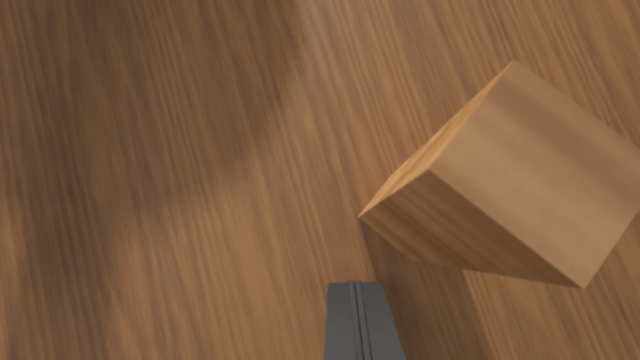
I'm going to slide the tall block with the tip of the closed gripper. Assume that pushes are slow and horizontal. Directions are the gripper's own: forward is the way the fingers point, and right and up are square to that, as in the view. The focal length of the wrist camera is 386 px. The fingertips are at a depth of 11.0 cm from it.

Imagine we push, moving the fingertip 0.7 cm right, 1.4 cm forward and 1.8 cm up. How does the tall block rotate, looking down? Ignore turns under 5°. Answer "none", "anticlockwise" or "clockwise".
clockwise
